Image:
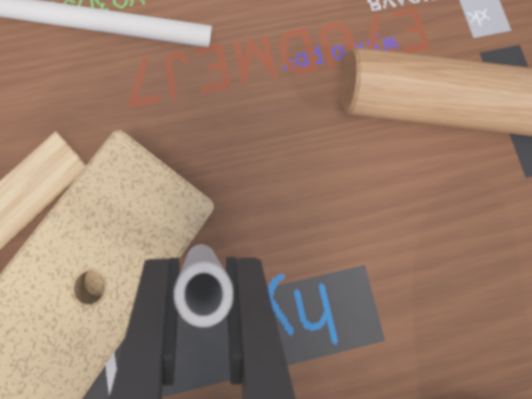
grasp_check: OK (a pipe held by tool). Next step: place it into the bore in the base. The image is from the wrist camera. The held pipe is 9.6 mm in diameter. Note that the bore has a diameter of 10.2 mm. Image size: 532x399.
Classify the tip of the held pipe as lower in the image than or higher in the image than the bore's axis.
higher

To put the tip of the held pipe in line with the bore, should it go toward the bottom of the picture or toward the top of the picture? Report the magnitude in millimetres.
down, 9 mm

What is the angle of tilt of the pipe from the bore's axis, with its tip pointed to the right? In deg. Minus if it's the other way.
0

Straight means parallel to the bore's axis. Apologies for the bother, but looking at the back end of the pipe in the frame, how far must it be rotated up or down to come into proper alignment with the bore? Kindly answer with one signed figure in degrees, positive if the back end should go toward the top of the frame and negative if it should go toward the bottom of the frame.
-2°

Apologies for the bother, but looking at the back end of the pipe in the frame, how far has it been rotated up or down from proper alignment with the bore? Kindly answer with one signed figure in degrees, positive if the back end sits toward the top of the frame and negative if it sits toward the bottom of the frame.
+2°

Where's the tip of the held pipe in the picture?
(201,260)

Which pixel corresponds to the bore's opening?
(88,287)

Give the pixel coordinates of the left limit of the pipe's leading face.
(186,260)

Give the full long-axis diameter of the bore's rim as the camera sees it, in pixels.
35 px

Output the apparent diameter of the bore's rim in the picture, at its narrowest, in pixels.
31 px

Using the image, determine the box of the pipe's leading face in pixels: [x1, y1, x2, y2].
[186, 244, 215, 276]

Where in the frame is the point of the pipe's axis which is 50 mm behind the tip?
(201,272)

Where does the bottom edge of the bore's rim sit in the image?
(87,305)

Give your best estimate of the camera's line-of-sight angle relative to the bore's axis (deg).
13°

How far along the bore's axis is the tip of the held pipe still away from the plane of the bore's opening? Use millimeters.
Unclear from nearly end-on: roughly 0 to 14 mm. A side view would settle it.

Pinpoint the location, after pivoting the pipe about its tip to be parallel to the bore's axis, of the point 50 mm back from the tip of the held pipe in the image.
(202,281)

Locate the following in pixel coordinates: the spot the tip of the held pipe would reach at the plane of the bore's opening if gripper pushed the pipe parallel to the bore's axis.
(200,259)

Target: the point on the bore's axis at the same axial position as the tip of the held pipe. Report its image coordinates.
(86,289)

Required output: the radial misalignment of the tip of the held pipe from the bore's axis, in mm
38 mm
